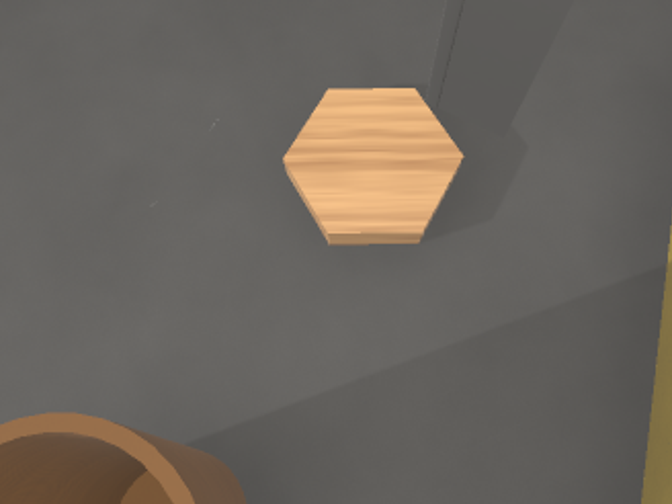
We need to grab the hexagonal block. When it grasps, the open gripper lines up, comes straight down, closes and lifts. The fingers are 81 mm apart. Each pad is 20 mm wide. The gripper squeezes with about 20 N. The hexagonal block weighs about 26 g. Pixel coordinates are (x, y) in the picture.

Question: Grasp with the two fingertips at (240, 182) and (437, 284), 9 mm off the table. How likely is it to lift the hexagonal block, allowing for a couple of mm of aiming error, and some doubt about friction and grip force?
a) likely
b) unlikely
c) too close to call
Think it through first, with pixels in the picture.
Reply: Way in: clear.
The fingers overlap it by 6 mm from their tips.
They meet a corner or a slope.
That's too steep for friction to hold.
Answer: b
